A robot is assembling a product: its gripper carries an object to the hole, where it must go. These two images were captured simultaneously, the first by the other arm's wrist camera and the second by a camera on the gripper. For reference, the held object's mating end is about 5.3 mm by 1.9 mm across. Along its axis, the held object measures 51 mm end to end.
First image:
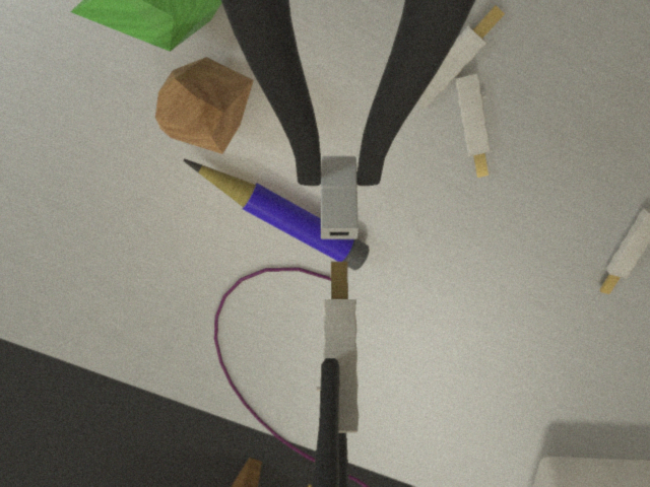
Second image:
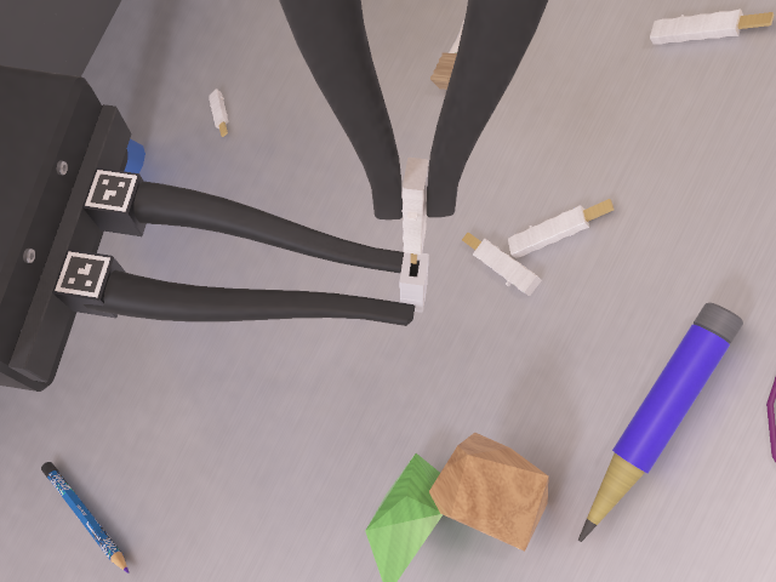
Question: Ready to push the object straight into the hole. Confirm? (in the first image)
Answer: Yes. It's lined up and straight, so slide it straight in.
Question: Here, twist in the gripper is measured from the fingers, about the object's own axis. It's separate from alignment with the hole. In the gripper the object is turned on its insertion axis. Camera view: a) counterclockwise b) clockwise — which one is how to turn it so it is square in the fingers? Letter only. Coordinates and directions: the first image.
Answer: a
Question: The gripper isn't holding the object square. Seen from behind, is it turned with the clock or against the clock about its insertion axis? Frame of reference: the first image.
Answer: It's turned with the clock.
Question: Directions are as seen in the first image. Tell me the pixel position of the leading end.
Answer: (339,262)
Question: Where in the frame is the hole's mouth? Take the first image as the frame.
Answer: (339,233)
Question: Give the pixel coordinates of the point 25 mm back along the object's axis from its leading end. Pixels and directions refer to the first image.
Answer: (340,340)
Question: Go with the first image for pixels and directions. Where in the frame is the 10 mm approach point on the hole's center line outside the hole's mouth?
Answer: (339,263)
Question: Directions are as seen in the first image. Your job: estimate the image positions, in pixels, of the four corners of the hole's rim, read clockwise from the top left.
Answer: (330,232), (348,232), (348,235), (330,235)
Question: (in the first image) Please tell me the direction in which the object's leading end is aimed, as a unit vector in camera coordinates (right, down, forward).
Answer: [0.00, -0.92, 0.39]
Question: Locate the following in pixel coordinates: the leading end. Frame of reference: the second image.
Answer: (414,256)
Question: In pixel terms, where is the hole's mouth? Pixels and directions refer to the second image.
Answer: (414,268)
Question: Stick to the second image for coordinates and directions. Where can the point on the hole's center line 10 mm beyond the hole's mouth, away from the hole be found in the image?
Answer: (414,255)
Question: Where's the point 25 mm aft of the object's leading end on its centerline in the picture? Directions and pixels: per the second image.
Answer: (415,220)
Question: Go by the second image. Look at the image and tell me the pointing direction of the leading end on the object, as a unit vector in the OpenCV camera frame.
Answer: [0.03, 0.37, 0.93]
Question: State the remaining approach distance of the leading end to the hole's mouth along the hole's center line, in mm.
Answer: 9.8 mm
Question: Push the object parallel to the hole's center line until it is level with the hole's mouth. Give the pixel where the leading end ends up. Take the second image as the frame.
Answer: (414,268)
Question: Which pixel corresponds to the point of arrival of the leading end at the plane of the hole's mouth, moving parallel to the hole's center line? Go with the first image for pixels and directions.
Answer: (338,233)
